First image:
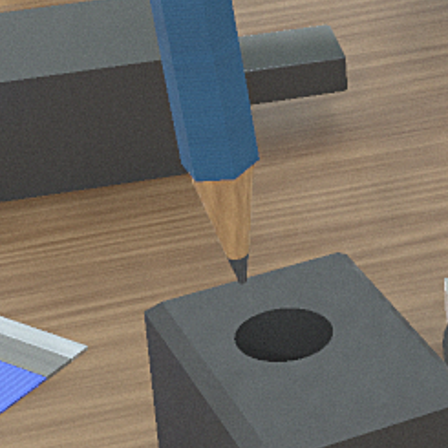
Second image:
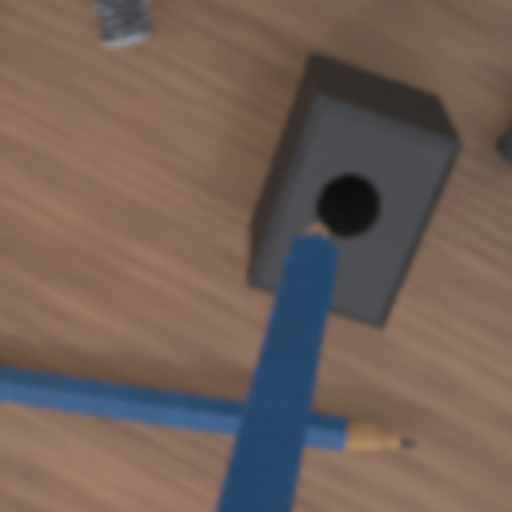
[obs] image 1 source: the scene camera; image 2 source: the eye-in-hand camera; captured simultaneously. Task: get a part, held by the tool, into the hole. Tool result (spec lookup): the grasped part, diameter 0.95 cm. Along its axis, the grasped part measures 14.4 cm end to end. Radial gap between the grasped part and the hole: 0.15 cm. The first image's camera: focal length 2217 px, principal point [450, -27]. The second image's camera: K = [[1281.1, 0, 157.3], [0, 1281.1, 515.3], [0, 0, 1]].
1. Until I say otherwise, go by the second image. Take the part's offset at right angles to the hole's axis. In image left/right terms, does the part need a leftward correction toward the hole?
No
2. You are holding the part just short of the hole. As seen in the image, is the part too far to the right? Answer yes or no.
No
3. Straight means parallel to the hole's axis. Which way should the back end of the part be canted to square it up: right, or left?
It should be canted right.
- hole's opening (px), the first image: [283, 334]
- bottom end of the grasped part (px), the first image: [242, 281]
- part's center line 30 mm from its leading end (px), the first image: [204, 72]
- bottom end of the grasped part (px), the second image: [319, 224]
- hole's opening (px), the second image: [348, 206]
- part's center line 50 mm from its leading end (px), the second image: [295, 328]
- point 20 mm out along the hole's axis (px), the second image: [354, 239]
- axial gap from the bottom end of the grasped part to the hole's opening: 10 mm
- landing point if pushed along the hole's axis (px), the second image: [317, 207]
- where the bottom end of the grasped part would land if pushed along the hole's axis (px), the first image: [249, 354]
